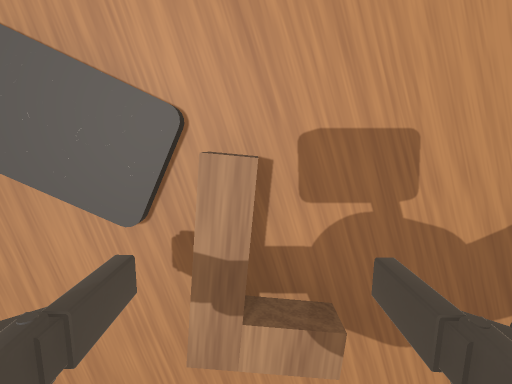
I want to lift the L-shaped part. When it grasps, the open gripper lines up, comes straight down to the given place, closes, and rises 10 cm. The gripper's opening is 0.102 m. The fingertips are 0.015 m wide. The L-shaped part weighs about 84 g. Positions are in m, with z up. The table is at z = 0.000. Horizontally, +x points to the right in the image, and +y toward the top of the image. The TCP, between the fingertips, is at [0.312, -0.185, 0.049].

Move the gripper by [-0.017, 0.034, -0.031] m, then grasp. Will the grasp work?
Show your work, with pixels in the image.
Open fingertips: [126, 186] and [320, 188]
Their height above the table: 0.018 m
Way in: clear.
The fingers overlap it by 0.011 m from their tips.
Width at the pads: 0.028 m
Once gripped, the pads press on it head-on.
Weight: about 84 g
Center of mass: [245, 283], 0.056 m horizontally from the middle of where it's gripped
The pads can hold that.
Answer: Yes.

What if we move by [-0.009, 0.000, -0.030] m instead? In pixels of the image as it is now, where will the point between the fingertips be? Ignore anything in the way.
[237, 249]

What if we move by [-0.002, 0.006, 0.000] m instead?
[250, 261]

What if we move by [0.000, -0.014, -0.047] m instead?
[254, 262]
